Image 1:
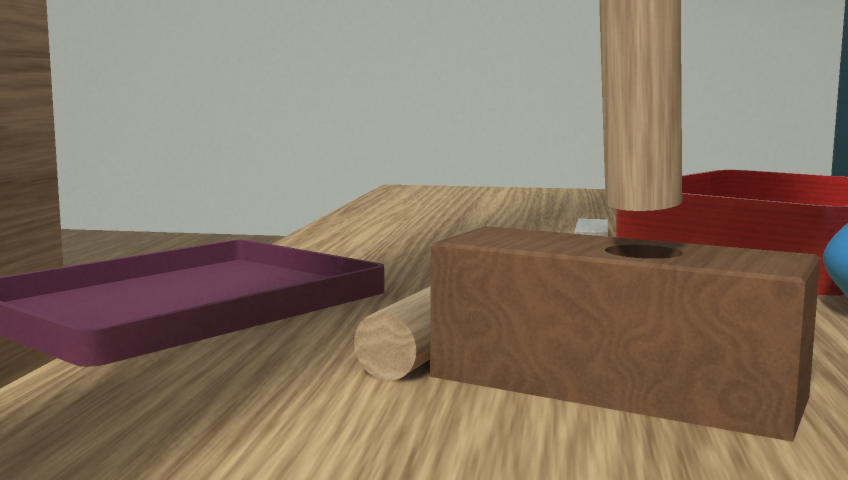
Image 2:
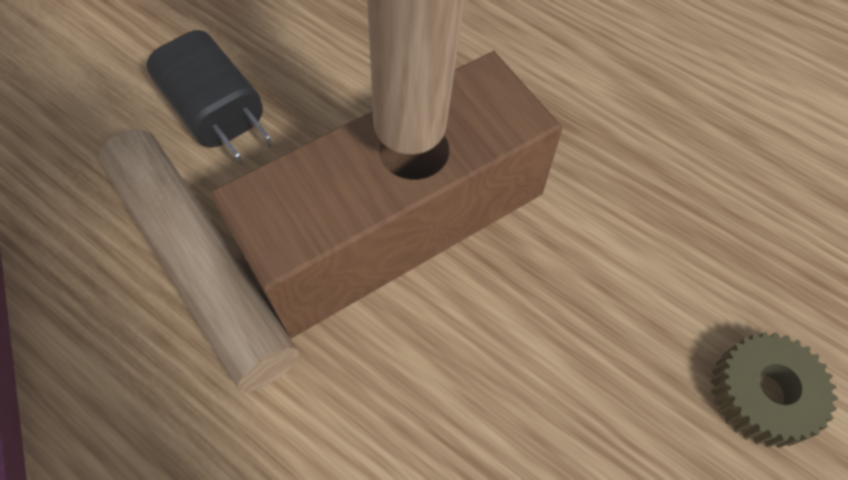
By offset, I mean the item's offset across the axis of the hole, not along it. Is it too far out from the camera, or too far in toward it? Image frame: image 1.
Too far out from the camera, 1 mm.
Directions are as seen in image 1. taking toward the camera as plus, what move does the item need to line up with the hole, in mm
+1 mm
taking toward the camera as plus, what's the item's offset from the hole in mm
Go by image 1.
-1 mm
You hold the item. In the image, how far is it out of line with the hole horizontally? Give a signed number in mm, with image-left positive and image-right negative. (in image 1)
+1 mm
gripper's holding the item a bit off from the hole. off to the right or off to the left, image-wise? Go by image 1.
to the left
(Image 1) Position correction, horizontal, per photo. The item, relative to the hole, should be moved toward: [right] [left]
Right
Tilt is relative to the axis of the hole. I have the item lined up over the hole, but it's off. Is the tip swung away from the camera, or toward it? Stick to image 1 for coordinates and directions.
Away from the camera.
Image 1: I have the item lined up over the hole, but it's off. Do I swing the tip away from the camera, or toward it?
Toward the camera.
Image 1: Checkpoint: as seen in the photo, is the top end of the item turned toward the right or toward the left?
left
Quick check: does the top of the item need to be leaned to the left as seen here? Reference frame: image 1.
No.
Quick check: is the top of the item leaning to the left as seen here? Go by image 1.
Yes.
